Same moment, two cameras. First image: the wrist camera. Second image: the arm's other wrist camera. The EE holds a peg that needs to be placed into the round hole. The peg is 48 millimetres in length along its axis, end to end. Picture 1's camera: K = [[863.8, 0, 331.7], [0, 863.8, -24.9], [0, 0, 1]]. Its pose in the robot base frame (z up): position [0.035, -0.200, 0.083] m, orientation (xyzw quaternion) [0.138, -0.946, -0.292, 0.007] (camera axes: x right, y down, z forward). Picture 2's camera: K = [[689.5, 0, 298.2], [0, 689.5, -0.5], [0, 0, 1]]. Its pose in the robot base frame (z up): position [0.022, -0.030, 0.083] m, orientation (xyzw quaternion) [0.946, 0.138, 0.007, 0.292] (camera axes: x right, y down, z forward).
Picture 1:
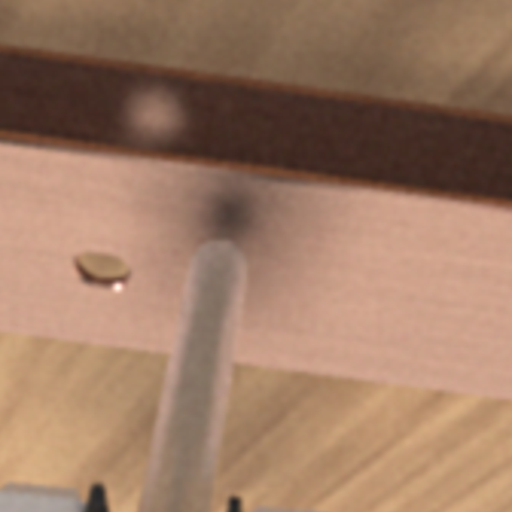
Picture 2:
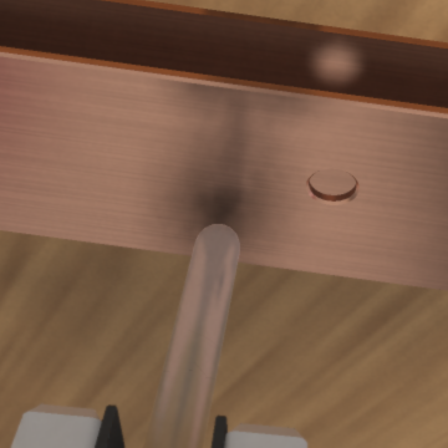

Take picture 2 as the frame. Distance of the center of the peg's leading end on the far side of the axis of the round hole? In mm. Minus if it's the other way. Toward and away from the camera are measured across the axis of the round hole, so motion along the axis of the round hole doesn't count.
9.8
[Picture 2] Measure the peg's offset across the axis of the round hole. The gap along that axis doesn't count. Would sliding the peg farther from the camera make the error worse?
Yes
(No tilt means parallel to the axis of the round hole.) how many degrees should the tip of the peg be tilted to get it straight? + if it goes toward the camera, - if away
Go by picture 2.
+2°
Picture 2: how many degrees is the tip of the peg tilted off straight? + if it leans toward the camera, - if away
-2°
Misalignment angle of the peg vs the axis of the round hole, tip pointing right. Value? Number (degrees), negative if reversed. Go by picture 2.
1
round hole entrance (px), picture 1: (101, 270)
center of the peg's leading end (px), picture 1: (222, 246)
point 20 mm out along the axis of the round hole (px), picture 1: (46, 429)
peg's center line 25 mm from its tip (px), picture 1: (181, 471)
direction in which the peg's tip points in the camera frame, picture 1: [0.05, -0.58, 0.81]
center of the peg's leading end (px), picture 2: (221, 229)
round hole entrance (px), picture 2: (332, 187)
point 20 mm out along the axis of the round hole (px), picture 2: (328, 319)
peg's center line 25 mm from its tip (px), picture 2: (183, 401)
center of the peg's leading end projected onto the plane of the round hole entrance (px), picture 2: (223, 219)
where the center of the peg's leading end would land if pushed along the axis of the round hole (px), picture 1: (225, 233)
